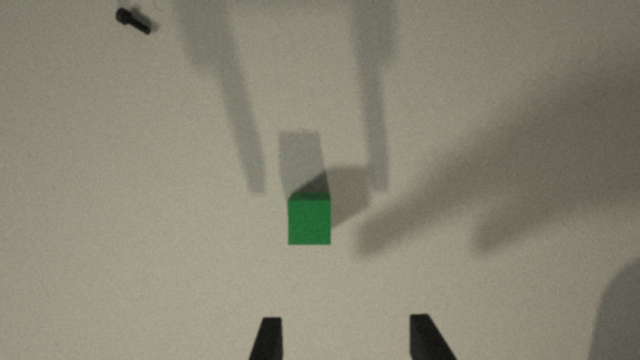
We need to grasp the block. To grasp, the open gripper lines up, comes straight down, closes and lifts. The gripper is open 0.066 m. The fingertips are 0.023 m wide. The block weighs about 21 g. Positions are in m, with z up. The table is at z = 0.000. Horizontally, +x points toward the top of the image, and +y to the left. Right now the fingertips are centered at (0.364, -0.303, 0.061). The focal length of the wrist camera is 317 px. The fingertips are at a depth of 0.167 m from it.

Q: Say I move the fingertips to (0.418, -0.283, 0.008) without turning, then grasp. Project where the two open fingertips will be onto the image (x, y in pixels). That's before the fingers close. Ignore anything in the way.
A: (262, 213) and (359, 211)

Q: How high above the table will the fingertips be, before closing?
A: 0.008 m

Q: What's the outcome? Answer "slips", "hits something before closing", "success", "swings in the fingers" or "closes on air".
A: success

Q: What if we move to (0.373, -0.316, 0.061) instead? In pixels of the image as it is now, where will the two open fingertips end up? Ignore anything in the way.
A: (308, 318) and (434, 315)

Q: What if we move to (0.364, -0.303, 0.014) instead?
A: (291, 294) and (389, 291)

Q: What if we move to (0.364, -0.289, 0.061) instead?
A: (256, 335) and (381, 332)

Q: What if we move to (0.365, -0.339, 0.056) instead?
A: (351, 327) and (473, 325)

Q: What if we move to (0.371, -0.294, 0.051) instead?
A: (269, 312) and (387, 310)
